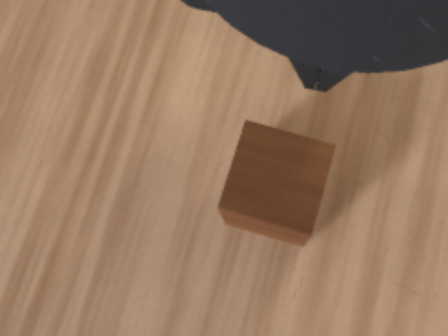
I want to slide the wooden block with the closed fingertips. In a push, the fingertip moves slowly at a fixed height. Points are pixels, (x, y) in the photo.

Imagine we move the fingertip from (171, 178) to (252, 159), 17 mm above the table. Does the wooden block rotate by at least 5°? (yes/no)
yes

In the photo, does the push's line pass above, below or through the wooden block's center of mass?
Above it

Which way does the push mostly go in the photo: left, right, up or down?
right
